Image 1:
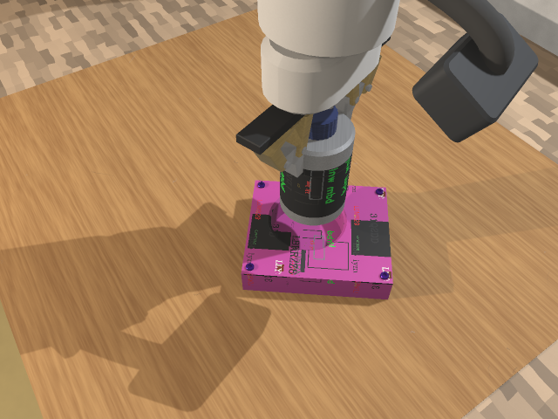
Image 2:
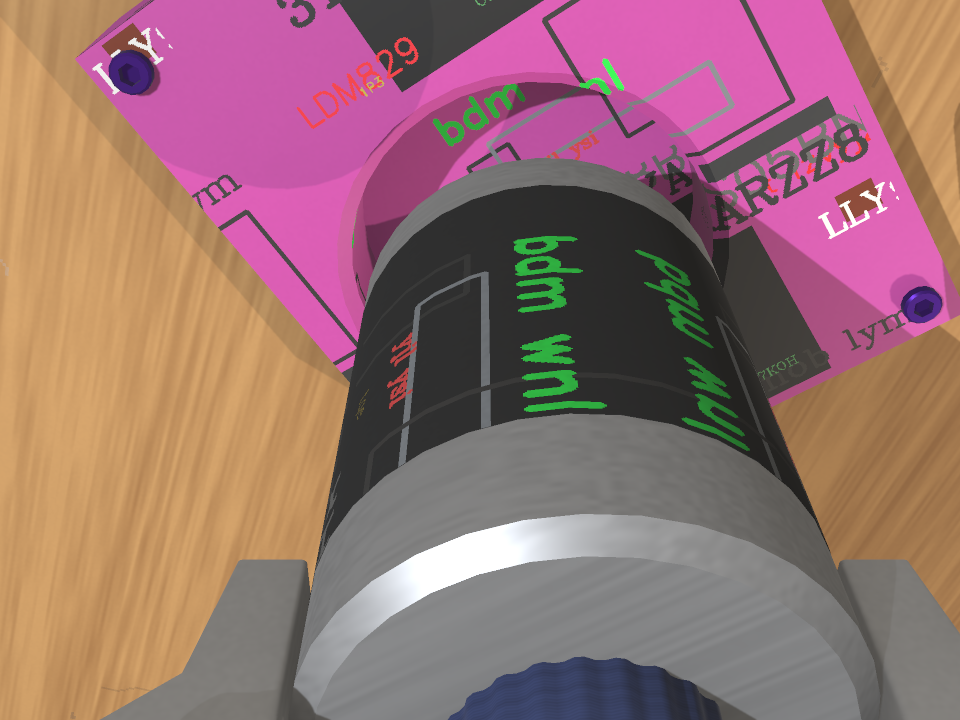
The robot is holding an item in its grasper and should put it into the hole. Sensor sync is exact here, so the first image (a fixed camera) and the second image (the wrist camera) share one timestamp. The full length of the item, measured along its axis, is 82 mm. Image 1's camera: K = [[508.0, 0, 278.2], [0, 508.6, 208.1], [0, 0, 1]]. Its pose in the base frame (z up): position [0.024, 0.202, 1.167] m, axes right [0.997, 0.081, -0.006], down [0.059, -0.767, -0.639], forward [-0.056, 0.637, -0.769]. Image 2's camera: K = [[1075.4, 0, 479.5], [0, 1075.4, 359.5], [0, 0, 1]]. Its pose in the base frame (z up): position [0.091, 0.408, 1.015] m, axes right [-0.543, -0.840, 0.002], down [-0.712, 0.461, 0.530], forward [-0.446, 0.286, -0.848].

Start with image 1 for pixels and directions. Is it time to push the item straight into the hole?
Yes. It's lined up and straight, so slide it straight in.
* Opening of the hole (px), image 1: [307, 218]
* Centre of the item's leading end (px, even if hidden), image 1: [312, 201]
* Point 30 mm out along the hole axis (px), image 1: [309, 191]
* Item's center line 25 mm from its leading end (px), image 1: [313, 177]
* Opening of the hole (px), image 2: [532, 265]
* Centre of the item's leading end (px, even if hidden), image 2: [541, 317]
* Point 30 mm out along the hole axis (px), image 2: [543, 372]
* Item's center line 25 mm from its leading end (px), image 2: [551, 427]
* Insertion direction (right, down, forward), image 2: [0.00, -0.53, 0.85]
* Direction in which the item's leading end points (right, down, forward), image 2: [0.00, -0.53, 0.85]
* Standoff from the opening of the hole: 21.3 mm
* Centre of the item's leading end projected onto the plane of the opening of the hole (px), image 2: [533, 246]
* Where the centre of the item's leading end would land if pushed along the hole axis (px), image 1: [310, 220]
